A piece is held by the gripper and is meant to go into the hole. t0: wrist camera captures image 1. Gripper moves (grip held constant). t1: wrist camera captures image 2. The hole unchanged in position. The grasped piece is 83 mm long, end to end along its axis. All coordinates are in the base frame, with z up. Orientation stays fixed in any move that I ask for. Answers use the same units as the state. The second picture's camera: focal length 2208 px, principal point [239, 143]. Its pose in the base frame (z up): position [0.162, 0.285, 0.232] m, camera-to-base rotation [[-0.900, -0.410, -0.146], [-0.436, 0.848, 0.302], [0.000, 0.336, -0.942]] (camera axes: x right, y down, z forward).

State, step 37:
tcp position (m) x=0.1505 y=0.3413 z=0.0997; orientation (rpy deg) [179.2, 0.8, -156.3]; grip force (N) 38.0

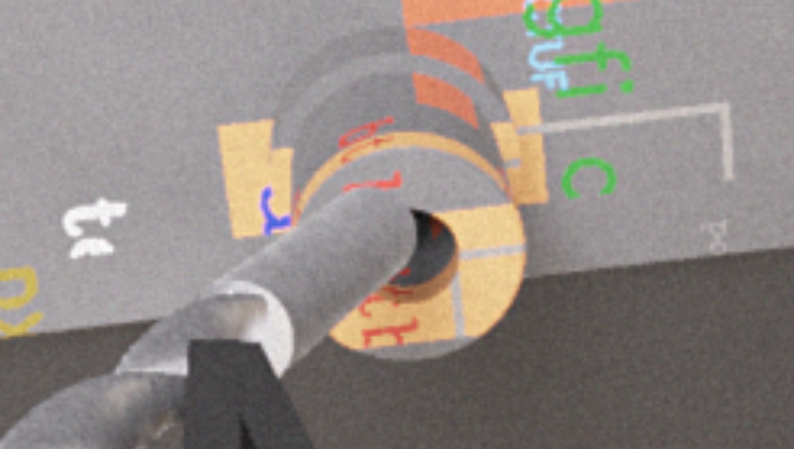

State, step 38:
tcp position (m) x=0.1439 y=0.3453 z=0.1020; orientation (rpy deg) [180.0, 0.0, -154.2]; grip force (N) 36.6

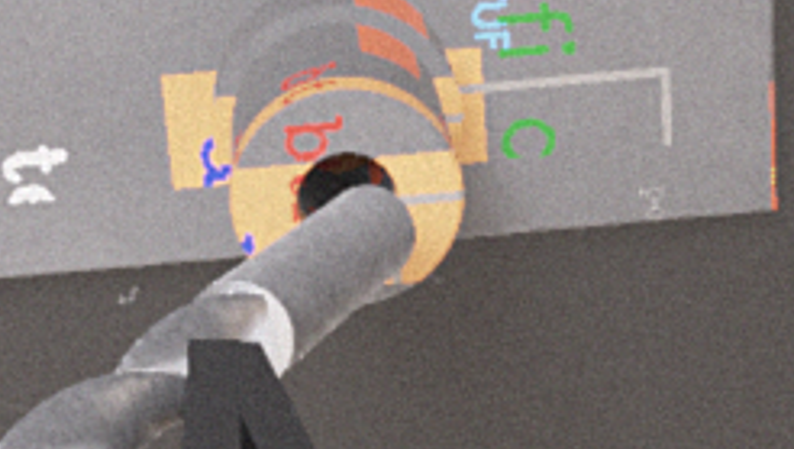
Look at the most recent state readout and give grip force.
36.6 N
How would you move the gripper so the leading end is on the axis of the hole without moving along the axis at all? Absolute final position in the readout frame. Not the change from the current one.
x=0.1441 y=0.3484 z=0.1020
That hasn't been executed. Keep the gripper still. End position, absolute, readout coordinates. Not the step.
x=0.1439 y=0.3453 z=0.1020
